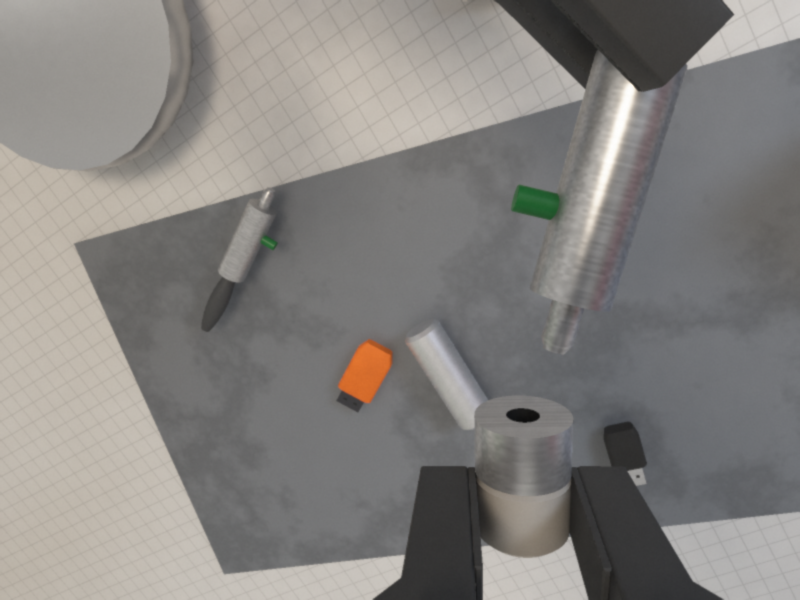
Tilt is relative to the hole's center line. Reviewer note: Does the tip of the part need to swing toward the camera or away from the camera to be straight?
The tip needs to swing 6° away from the camera.

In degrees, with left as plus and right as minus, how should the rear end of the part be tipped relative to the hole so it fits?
+14°

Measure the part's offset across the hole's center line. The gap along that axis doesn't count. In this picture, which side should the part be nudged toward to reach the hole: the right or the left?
It should be nudged toward the left.

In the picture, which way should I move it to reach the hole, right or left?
left

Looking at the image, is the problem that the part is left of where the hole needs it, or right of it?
It's right of it.

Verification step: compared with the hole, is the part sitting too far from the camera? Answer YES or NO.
YES
